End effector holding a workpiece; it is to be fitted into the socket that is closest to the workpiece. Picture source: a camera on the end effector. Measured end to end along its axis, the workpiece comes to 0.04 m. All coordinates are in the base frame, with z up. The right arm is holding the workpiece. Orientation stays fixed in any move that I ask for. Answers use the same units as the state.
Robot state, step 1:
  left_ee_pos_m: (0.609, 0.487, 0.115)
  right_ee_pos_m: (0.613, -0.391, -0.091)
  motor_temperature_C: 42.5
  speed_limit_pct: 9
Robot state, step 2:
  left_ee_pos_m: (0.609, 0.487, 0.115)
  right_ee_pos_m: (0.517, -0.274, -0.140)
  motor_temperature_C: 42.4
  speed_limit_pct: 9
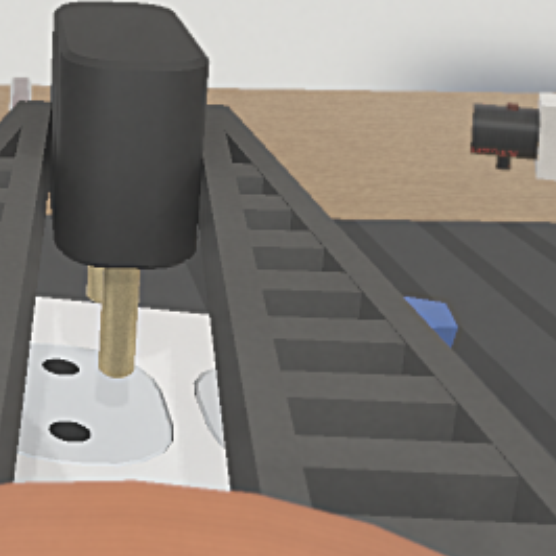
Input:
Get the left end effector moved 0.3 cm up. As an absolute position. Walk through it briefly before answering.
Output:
Now at (0.609, 0.487, 0.115)
Move by (0.000, 0.000, 0.003)
x: 0.609 + 0.000 = 0.609
y: 0.487 + 0.000 = 0.487
z: 0.115 + 0.003 = 0.118
Answer: (0.609, 0.487, 0.118)
